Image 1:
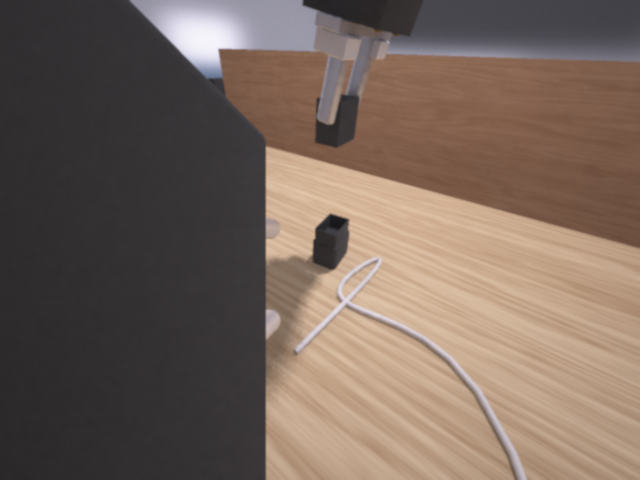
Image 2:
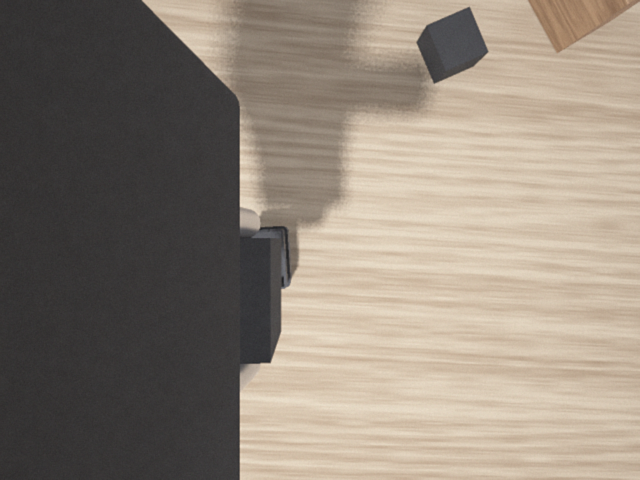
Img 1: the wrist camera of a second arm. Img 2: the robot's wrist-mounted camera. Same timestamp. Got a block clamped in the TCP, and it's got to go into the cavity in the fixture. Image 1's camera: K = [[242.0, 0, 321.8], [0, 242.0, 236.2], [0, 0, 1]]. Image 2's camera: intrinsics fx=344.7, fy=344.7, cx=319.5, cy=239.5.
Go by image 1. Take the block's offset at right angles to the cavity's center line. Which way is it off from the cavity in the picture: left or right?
Left
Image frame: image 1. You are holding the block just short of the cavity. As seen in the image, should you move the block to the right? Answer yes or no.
Yes
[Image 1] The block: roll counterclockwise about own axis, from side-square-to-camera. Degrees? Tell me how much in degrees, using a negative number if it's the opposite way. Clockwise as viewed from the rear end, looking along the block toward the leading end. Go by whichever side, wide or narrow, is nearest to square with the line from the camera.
-27
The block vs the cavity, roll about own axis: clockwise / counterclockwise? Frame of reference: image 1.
Clockwise
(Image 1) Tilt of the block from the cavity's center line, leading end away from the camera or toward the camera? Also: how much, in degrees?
Away, 2°
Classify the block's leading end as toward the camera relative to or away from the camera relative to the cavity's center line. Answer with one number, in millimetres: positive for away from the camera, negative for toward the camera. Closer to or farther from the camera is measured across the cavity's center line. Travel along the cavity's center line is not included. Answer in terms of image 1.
+3.6
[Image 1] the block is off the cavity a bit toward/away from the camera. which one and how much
away, 3.6 mm
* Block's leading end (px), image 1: (335, 140)
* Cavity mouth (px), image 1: (332, 223)
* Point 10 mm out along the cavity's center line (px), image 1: (333, 215)
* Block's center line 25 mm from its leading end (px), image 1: (338, 108)
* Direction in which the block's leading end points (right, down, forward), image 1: [-0.05, 0.78, 0.62]
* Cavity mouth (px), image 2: (264, 260)
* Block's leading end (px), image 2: (252, 284)
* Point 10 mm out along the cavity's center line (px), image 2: (262, 261)
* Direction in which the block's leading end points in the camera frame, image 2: [-0.02, 0.00, 1.00]
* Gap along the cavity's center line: 83.1 mm
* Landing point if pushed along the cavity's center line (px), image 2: (272, 262)
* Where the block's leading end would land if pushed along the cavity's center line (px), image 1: (329, 221)
